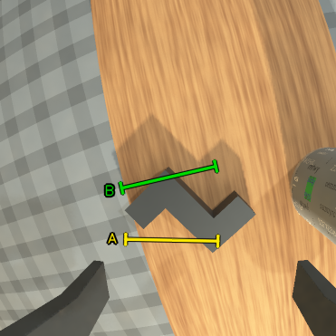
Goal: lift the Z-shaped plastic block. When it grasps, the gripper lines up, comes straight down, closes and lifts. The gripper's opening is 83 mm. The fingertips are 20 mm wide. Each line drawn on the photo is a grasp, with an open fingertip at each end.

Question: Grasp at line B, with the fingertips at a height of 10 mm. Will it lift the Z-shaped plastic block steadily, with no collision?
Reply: No.
